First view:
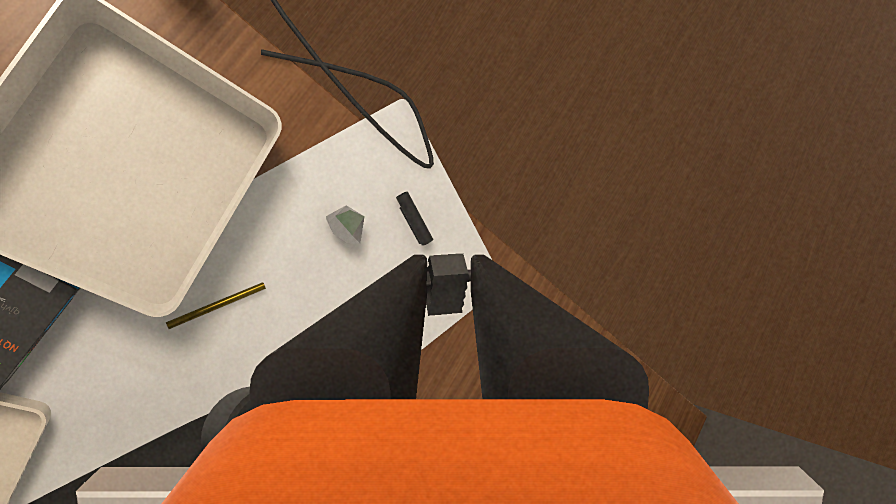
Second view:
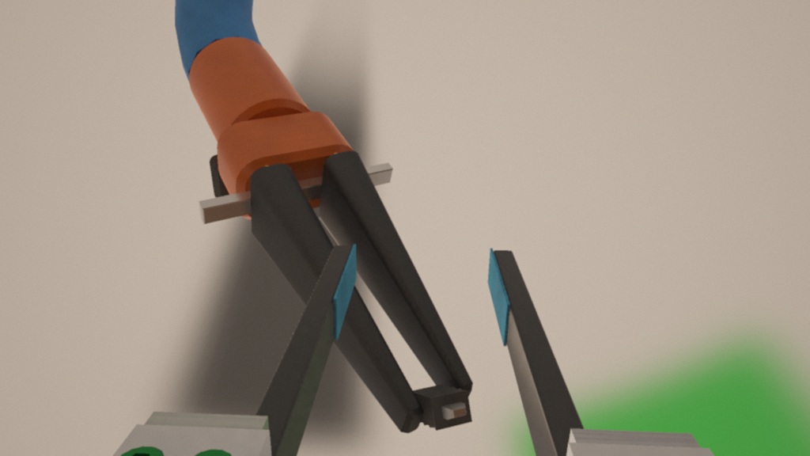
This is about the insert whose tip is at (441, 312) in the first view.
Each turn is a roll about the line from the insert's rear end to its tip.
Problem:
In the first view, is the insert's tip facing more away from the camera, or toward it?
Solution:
away
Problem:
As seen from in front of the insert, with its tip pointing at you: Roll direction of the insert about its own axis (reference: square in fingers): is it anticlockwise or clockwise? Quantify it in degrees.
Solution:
clockwise, 10.0°
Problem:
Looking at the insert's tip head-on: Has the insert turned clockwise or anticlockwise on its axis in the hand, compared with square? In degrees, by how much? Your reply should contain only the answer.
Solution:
clockwise, 10.0°
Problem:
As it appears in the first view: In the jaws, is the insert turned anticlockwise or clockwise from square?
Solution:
anticlockwise
